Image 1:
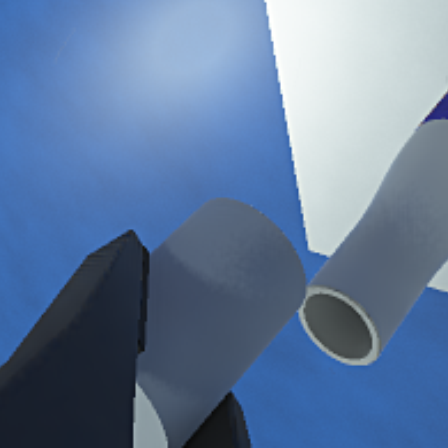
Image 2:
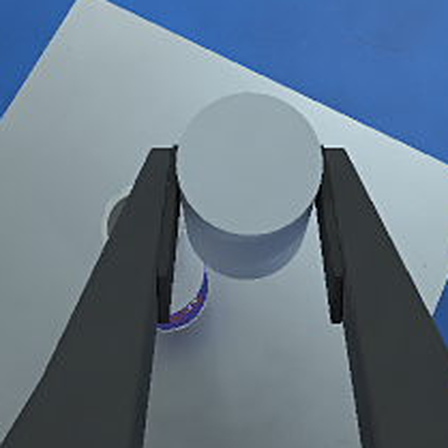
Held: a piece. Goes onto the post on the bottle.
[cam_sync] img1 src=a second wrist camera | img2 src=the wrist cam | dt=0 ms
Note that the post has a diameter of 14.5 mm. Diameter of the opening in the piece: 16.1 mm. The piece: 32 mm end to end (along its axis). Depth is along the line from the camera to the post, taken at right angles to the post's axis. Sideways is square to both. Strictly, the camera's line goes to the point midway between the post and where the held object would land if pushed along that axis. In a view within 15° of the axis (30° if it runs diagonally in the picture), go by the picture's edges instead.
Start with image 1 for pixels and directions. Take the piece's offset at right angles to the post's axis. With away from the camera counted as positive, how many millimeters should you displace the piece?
8.1 mm
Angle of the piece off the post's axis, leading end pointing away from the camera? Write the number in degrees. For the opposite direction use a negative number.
-2
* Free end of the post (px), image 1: (337, 326)
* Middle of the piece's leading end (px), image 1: (249, 256)
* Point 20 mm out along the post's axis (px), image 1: (267, 420)
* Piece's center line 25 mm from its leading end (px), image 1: (140, 370)
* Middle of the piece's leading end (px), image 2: (245, 217)
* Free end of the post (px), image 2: (141, 226)
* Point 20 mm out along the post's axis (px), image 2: (129, 199)
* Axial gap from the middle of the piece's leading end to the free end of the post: 7.6 mm
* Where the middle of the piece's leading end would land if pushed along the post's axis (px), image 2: (245, 227)
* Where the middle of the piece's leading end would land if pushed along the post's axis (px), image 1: (276, 225)
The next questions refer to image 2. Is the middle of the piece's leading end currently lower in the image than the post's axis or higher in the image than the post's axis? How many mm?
Lower, 0.2 mm
